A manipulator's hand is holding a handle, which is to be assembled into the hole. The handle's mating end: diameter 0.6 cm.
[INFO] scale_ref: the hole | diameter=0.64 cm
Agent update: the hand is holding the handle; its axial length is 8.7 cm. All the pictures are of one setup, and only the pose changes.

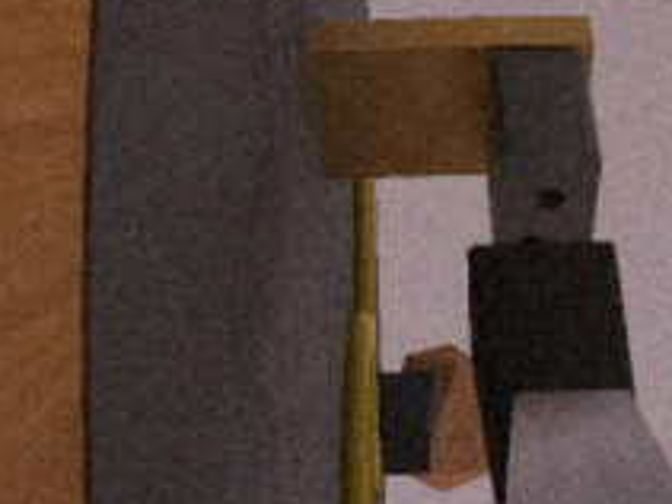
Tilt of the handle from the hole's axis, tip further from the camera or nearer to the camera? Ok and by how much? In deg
20° further
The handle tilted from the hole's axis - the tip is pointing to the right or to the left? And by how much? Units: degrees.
2° left
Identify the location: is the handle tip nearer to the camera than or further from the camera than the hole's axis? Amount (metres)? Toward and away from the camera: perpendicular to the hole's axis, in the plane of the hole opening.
0.000 m
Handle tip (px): (532, 248)

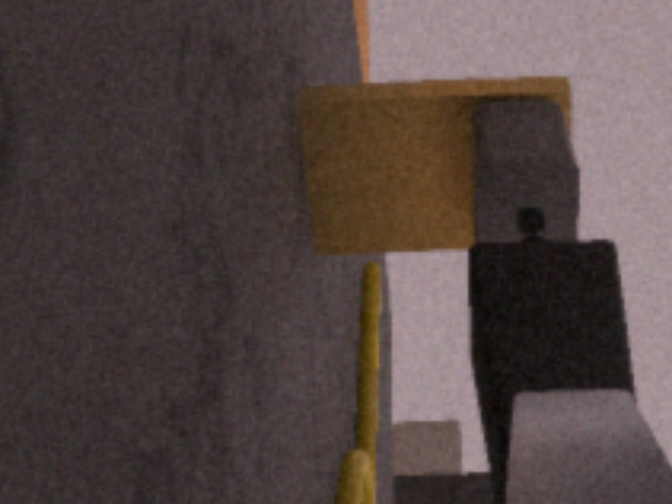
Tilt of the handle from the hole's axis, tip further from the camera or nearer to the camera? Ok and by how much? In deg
0°
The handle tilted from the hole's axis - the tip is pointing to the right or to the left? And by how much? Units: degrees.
0°
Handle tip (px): (533, 247)

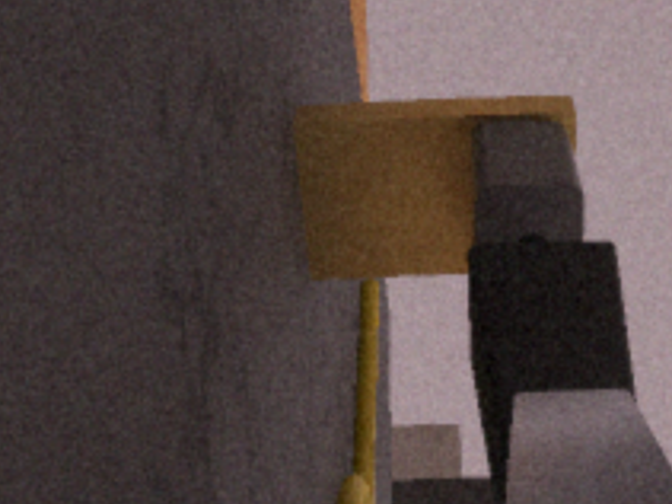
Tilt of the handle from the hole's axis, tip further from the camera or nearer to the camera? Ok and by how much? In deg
0°
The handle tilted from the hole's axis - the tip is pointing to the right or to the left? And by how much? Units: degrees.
0°
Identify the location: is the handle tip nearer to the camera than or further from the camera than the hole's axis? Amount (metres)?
0.000 m
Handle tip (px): (532, 248)
